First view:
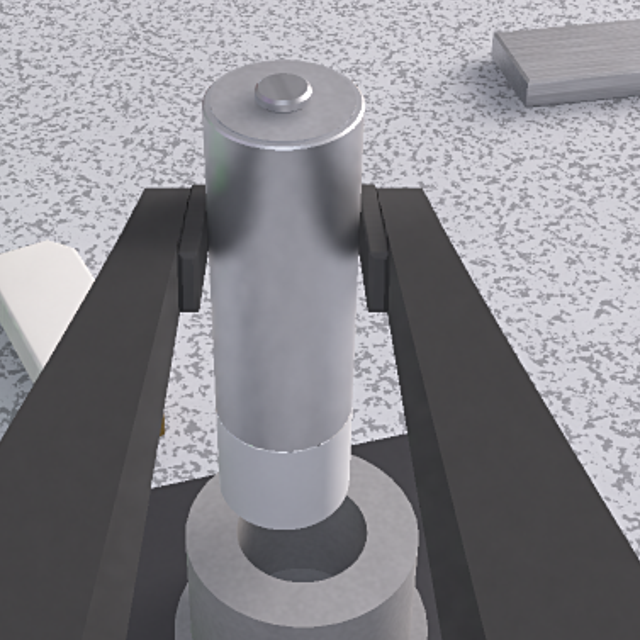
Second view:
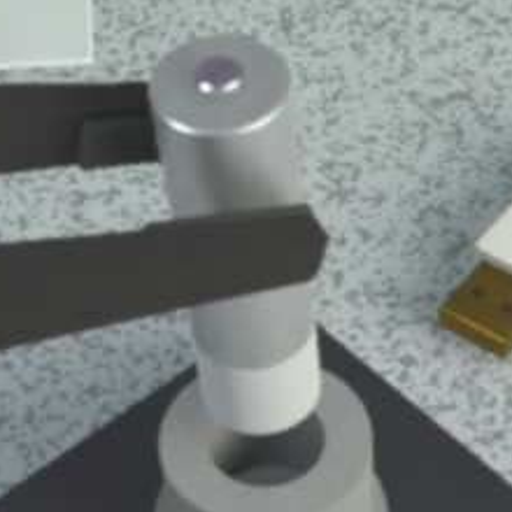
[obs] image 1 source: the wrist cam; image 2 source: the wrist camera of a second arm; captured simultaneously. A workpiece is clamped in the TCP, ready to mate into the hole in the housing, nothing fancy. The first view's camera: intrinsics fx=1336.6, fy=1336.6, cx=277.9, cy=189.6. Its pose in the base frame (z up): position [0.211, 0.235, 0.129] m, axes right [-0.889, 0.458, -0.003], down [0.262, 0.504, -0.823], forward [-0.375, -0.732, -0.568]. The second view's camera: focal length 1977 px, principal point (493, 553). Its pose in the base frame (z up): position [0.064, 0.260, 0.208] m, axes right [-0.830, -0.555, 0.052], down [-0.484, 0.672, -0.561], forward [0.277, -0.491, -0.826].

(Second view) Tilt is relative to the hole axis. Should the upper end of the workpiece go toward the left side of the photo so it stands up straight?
No

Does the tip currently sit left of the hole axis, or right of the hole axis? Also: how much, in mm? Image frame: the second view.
left, 0.1 mm

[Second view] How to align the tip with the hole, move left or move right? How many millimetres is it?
right, 0.1 mm

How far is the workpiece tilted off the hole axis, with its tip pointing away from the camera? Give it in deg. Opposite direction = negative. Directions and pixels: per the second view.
+0.8

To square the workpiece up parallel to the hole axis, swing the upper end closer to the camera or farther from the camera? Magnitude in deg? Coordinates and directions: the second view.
farther, 0.8°

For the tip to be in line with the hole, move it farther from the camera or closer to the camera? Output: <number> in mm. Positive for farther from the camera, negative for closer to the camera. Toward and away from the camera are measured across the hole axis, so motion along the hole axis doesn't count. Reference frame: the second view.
-2.1

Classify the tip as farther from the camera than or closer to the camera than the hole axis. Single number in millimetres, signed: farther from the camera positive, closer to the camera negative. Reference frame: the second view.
+2.1
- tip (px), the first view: (284, 480)
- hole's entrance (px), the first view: (301, 529)
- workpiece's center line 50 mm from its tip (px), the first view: (283, 99)
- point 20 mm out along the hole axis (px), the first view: (303, 399)
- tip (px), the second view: (261, 388)
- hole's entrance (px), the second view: (266, 439)
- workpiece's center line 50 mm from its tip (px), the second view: (219, 81)
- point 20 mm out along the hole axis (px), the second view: (258, 333)
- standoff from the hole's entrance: 7.3 mm
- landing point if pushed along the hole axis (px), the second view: (264, 425)
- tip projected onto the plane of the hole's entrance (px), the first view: (284, 525)

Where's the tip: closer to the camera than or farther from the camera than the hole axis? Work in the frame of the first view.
farther

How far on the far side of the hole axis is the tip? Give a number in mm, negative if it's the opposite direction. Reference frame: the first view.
+0.7

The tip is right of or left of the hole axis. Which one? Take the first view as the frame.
left

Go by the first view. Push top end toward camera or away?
away

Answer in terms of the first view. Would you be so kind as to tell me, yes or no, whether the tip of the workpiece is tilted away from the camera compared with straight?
Yes
